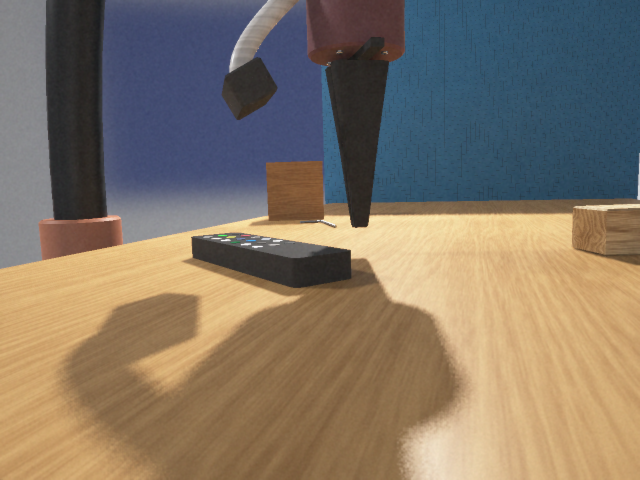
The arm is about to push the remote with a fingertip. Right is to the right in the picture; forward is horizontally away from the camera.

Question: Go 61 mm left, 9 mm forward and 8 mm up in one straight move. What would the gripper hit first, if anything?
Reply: Nothing
